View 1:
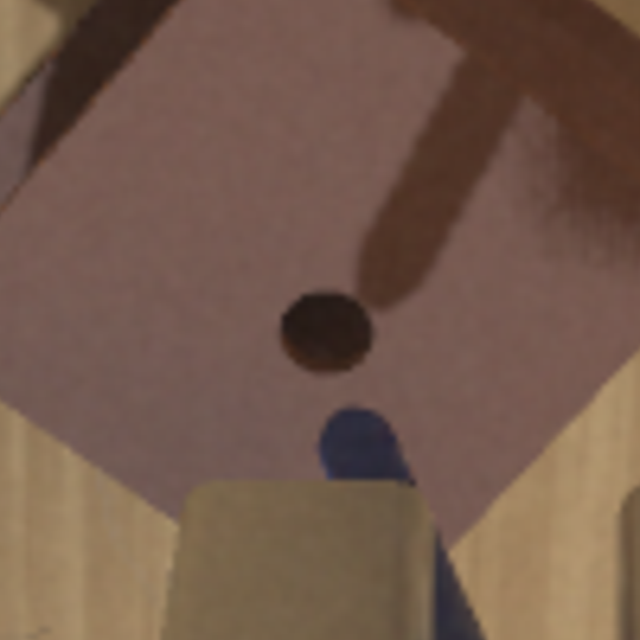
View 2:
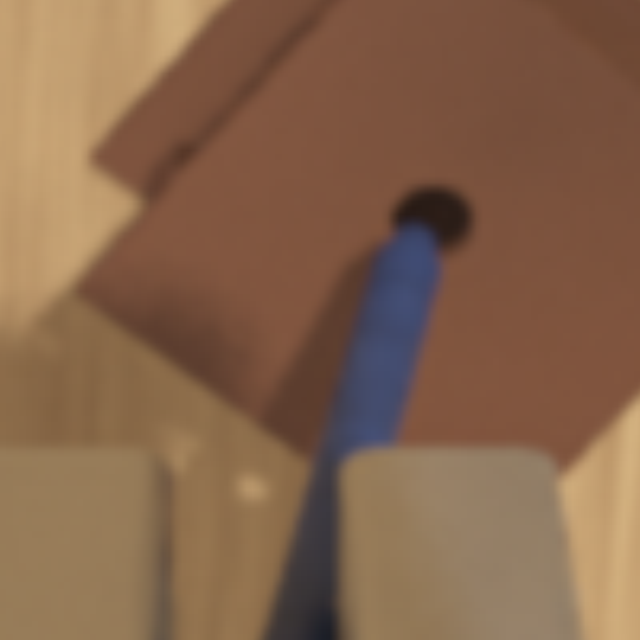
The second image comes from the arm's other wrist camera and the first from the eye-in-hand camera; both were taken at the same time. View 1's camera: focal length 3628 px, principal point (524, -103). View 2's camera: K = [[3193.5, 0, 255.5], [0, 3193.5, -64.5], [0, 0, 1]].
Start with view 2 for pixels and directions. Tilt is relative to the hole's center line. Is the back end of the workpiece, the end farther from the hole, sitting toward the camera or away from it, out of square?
Away from it
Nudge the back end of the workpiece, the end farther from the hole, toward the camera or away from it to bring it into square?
Toward the camera
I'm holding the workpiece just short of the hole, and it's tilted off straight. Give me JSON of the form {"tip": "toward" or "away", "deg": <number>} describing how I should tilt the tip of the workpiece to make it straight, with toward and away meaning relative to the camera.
{"tip": "away", "deg": 7}
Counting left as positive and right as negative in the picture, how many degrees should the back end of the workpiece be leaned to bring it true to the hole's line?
-12°
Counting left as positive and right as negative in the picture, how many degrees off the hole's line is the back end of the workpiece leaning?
12°
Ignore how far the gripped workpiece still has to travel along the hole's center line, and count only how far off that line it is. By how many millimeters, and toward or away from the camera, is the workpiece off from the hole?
2.1 mm toward the camera.
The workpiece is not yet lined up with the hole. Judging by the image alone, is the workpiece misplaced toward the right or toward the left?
Toward the left
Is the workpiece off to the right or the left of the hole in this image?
The left
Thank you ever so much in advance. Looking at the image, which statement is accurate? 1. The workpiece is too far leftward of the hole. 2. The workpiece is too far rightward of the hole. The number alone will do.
1
